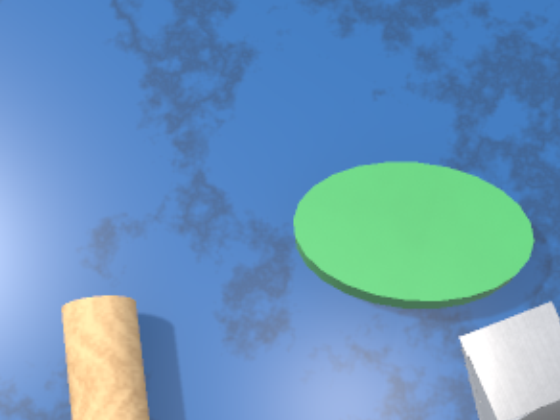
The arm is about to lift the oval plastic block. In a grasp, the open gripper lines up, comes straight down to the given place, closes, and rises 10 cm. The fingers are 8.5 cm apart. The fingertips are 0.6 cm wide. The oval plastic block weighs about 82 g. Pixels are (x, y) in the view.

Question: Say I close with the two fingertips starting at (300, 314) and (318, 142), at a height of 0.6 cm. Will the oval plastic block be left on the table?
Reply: Yes
